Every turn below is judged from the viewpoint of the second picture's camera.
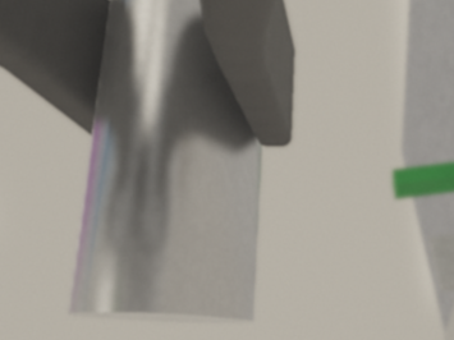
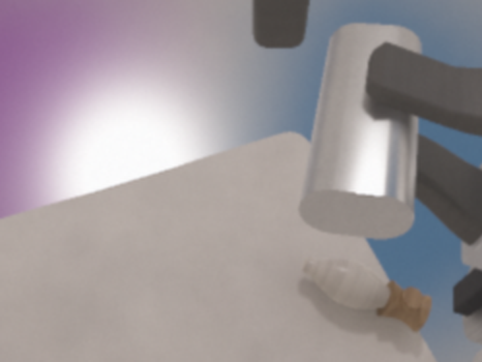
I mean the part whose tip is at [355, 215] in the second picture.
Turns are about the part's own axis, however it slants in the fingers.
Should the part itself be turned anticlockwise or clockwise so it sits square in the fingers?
clockwise
